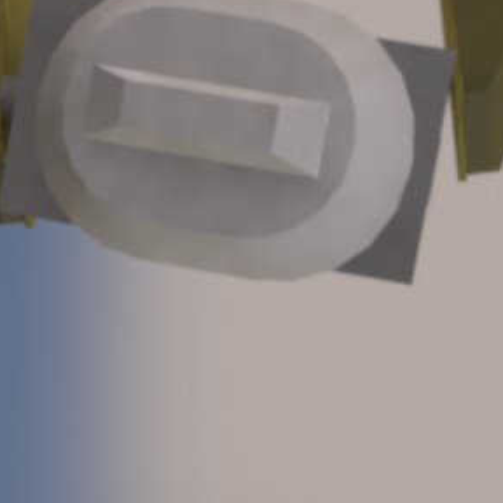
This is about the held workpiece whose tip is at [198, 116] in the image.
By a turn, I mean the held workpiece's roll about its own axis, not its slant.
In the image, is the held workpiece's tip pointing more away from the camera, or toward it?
Toward
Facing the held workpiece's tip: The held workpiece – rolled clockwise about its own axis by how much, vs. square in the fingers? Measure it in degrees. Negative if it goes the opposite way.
16
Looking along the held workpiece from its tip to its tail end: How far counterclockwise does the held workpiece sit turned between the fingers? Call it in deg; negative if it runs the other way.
-16
